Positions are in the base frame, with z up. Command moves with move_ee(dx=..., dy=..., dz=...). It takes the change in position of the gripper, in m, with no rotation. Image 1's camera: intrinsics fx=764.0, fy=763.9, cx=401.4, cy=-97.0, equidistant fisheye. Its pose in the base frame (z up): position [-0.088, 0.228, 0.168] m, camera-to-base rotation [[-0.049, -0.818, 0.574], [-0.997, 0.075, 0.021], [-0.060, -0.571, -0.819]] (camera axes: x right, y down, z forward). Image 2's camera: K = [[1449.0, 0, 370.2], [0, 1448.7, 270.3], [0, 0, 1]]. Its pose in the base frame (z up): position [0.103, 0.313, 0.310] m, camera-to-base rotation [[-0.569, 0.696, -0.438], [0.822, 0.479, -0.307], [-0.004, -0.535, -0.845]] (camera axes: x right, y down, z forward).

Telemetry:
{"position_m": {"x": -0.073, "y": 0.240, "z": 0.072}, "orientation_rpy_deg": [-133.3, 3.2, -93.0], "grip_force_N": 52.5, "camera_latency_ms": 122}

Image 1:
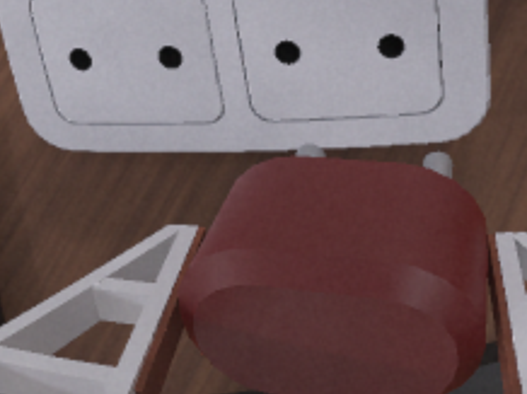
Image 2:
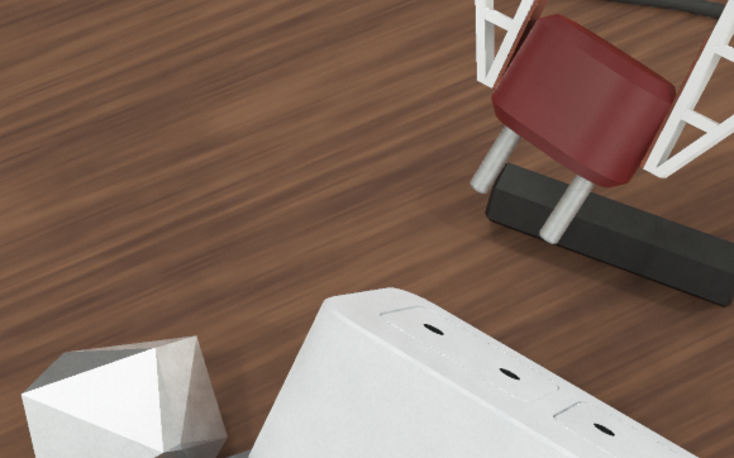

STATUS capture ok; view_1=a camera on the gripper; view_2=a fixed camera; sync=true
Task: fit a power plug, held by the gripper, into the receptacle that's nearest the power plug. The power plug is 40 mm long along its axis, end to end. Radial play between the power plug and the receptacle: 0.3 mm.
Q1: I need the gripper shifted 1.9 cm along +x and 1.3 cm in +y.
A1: move_ee(dx=0.019, dy=0.013, dz=0.000)
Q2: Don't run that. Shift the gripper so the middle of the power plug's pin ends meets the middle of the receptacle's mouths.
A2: move_ee(dx=0.025, dy=0.007, dz=-0.015)
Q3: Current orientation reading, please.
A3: [-133.3, 3.2, -93.0]
